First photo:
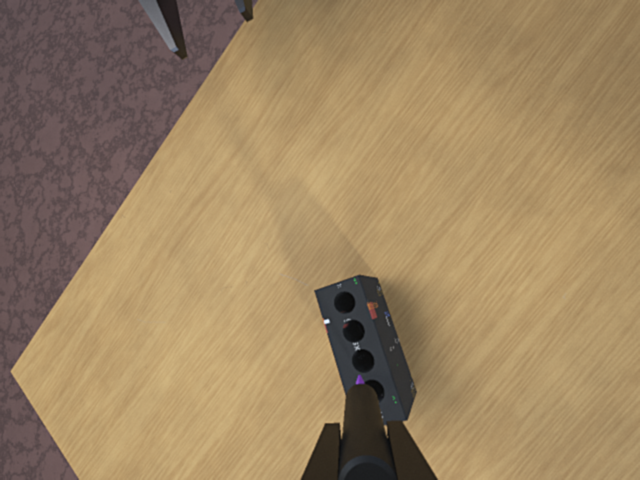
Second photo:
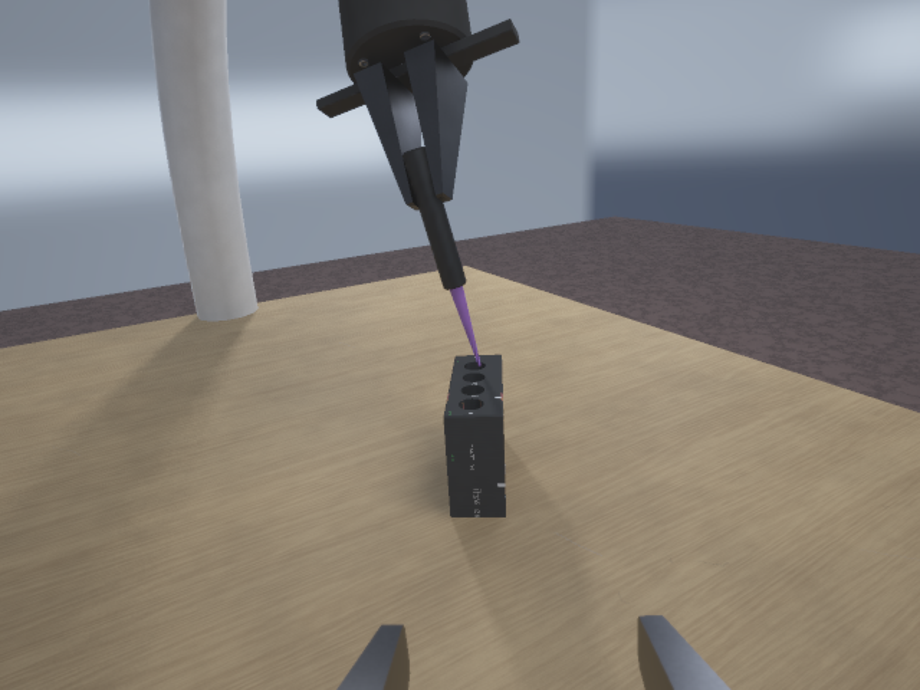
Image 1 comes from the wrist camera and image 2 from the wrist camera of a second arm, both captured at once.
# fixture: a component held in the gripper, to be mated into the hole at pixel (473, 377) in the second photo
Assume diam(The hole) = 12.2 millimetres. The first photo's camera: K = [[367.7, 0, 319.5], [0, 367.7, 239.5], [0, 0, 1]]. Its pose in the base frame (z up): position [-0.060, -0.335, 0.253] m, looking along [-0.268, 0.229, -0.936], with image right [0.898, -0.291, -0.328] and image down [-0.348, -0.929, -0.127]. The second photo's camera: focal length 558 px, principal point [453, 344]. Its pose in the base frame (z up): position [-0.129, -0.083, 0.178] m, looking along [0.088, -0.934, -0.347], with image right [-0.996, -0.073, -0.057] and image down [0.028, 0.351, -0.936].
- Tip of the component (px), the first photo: [359, 376]
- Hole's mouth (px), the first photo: [363, 360]
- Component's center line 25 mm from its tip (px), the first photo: [360, 387]
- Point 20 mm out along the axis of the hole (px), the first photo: [353, 368]
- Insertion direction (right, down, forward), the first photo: [0.33, 0.13, 0.94]
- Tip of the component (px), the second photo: [479, 365]
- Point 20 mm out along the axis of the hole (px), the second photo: [472, 342]
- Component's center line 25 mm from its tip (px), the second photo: [466, 322]
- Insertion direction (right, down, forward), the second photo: [0.06, 0.94, 0.35]
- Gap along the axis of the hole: 4.1 mm
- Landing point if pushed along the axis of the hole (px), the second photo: [480, 372]
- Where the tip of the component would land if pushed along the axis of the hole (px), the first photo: [361, 374]
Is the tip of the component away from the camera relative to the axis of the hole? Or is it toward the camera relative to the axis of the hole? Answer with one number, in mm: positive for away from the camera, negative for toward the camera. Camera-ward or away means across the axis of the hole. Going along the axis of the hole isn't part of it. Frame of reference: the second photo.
6.2
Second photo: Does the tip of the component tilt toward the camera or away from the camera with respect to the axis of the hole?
Toward
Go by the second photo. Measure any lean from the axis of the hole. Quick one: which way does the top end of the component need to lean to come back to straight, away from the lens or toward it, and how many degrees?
Toward the lens, 4°
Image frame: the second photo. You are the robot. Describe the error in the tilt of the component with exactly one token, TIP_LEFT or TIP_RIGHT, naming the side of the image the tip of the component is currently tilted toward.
TIP_RIGHT
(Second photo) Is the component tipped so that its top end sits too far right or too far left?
left
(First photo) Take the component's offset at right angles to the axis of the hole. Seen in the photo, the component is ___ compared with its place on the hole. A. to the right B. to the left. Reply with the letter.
B
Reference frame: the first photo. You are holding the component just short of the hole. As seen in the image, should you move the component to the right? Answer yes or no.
Yes
